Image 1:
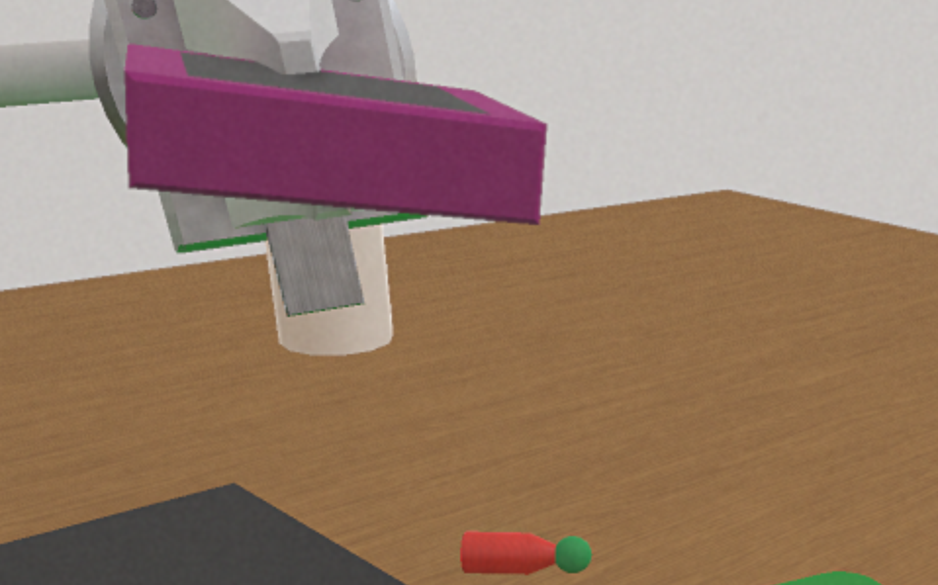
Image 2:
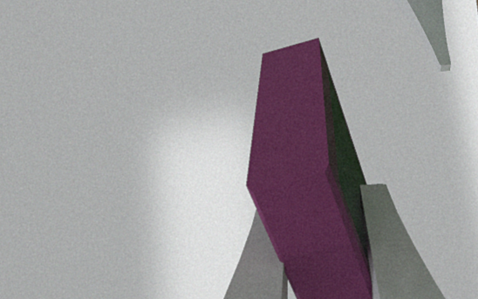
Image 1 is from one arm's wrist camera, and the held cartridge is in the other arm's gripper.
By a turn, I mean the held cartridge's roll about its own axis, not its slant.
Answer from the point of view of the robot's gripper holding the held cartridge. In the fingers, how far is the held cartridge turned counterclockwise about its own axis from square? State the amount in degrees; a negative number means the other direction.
13
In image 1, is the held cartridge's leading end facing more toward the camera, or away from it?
Toward
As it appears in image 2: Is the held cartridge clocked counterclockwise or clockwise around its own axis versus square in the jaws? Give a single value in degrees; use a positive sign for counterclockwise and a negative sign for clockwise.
13
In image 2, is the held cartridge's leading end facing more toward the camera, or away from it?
Away
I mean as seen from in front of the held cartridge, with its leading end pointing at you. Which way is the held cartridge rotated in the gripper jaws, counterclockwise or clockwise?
Clockwise
